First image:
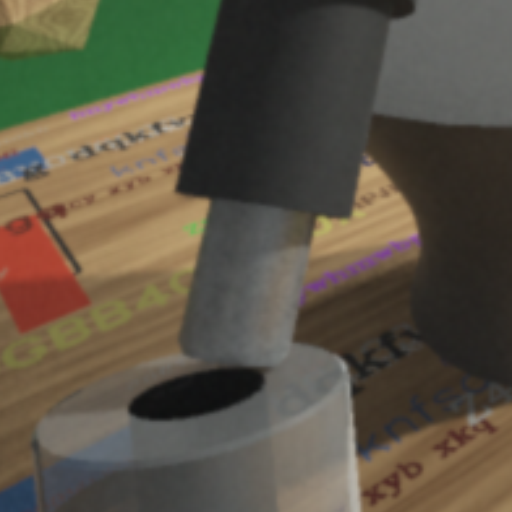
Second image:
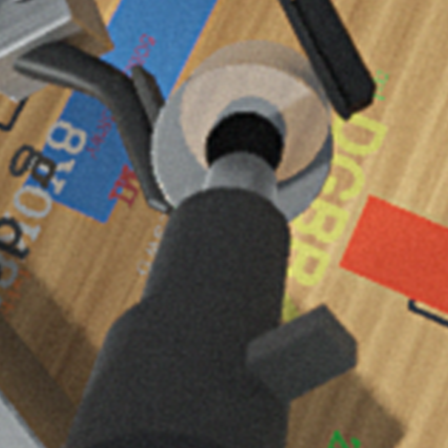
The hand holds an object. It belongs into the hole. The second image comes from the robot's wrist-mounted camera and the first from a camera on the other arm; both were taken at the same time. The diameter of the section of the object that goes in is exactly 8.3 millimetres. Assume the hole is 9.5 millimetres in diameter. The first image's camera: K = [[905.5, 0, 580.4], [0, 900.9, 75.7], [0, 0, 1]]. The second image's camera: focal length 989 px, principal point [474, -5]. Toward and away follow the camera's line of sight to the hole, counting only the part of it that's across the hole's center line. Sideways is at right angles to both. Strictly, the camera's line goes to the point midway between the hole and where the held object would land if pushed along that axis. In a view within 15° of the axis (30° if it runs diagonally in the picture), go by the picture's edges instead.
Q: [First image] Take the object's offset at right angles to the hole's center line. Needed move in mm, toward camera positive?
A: 2.1 mm
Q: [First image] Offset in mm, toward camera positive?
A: -2.1 mm
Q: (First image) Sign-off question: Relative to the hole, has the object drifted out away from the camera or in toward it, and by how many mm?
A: Out away from the camera, 2.1 mm
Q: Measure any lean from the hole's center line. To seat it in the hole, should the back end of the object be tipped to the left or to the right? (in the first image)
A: left
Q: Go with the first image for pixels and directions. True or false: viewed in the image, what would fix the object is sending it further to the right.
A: False
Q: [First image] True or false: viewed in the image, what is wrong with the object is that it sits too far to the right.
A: True
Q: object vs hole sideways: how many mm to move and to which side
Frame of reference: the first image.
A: 2.5 mm, left
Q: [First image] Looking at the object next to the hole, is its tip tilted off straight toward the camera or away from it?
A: Its tip is tilted off toward the camera.
